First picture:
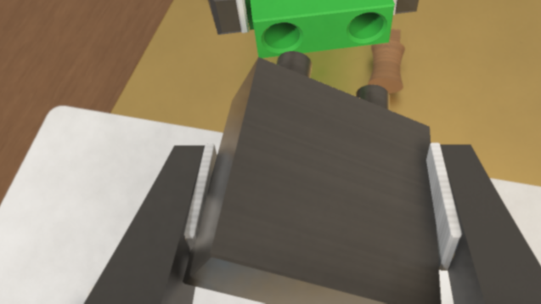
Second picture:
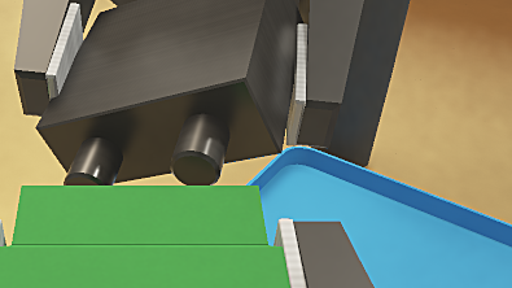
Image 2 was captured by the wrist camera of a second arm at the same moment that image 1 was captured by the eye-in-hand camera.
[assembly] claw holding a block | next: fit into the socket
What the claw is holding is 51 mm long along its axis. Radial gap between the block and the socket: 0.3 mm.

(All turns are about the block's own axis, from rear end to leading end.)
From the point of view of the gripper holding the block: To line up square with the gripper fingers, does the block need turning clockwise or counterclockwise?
Counterclockwise

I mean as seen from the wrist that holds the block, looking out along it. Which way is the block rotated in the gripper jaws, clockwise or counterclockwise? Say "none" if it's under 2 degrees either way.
Clockwise

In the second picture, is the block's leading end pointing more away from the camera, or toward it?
Toward

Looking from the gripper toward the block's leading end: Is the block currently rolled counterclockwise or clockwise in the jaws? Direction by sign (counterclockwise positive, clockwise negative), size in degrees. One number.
-27

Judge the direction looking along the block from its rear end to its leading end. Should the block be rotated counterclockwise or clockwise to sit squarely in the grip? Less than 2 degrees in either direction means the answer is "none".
Counterclockwise
